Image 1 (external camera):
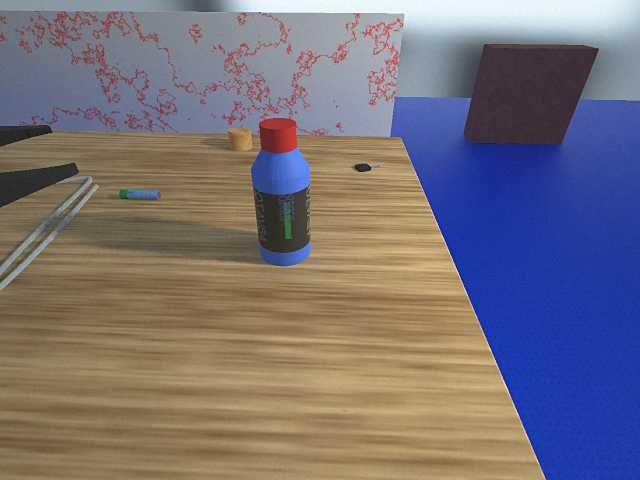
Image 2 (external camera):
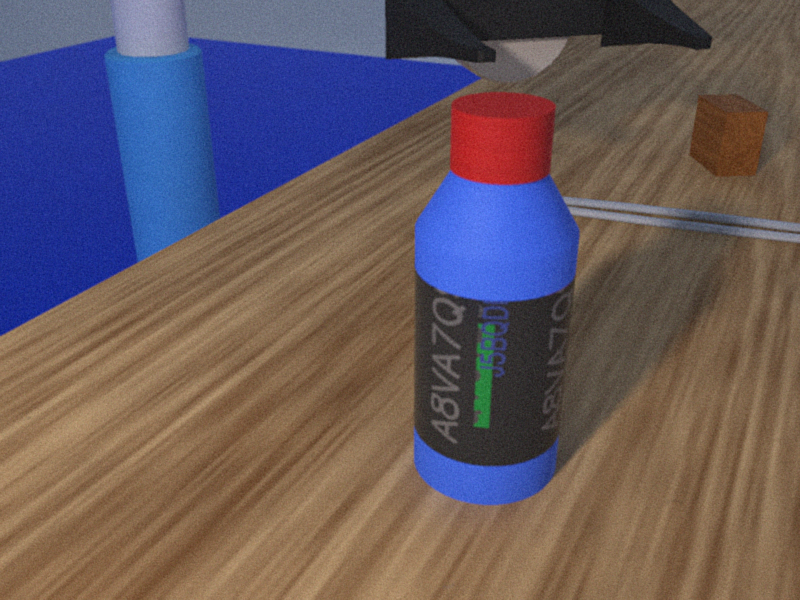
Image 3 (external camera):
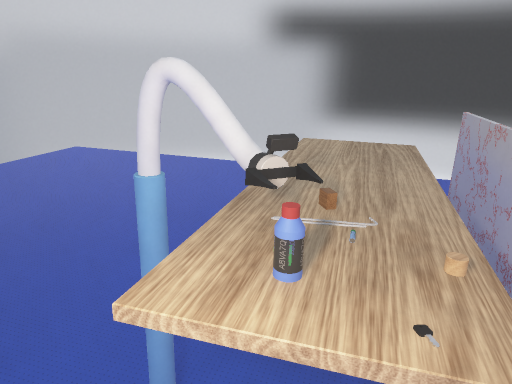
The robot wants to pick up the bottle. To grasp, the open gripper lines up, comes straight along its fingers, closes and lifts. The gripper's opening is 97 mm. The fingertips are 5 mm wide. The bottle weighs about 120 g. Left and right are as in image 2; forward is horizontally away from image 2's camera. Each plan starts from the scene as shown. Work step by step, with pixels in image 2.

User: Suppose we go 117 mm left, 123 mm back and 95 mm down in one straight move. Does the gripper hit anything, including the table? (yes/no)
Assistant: Path of the gripper's tip: [600, 50] to [317, 388]
Height above the table: 104 mm to 9 mm
After 138 mm, the body of the gripper hits the table at [357, 257].
Answer: yes

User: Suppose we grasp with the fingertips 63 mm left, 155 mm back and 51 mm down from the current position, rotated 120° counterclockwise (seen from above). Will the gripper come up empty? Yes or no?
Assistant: Open fingertips: [370, 277] and [621, 389]
Their height above the table: 52 mm
Way in: clear.
The fingers overlap it by 18 mm from their tips.
Width at the pads: 45 mm
Once gripped, the pads press on it about 15° from head-on.
Weight: about 120 g
Center of mass: [491, 323]
The pads can hold that.
Answer: No

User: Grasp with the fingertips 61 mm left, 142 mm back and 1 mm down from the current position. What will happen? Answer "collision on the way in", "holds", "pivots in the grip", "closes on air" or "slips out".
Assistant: Open fingertips: [324, 167] and [641, 139]
Their height above the table: 102 mm
Way in: clear.
The fingers overlap it by 4 mm from their tips.
They meet a corner or a slope.
That's too steep for friction to hold.
Answer: slips out

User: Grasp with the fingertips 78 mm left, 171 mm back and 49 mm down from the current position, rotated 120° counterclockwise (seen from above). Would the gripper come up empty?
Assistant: Open fingertips: [324, 294] and [579, 419]
Their height above the table: 54 mm
Way in: clear.
Between the pads: nothing. They close 3 mm short of it.
Answer: Yes.

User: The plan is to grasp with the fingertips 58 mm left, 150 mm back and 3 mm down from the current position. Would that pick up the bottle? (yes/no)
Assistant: Open fingertips: [334, 182] and [659, 152]
Their height above the table: 101 mm
Way in: clear.
The fingers overlap it by 14 mm from their tips.
Width at the pads: 28 mm
Once gripped, the pads press on it about 20° from head-on.
Weight: about 120 g
Center of mass: [491, 323]
The pads can hold that.
Answer: yes
